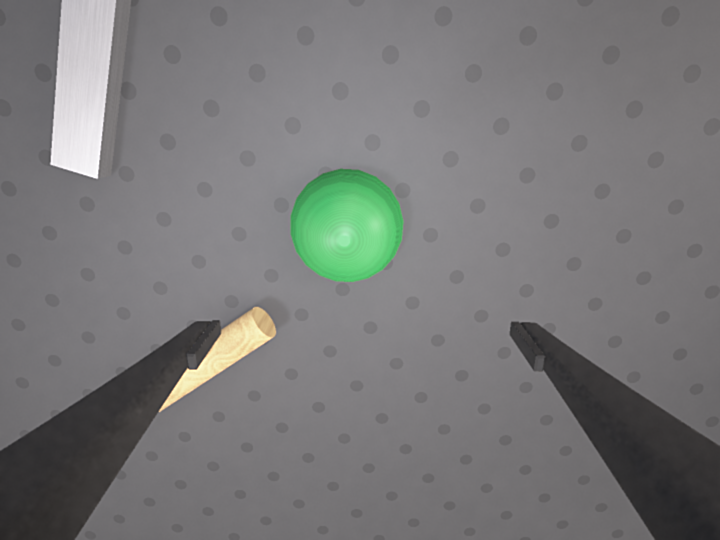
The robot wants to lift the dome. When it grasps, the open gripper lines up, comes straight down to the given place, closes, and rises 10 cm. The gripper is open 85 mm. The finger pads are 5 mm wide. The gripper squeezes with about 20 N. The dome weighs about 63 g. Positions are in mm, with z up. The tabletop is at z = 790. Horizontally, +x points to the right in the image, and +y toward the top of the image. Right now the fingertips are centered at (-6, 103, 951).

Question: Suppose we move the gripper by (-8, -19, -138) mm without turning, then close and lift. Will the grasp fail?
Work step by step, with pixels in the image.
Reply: Open fingertips: (283, 252) and (421, 252)
Their height above the table: 23 mm
Way in: clear.
The fingers overlap it by 13 mm from their tips.
They meet a corner or a slope.
That's too steep for friction to hold.
Answer: Yes.

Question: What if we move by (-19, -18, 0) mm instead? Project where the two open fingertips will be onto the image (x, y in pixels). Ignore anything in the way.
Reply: (167, 379) and (441, 380)

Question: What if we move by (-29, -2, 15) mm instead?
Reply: (94, 357) and (416, 358)
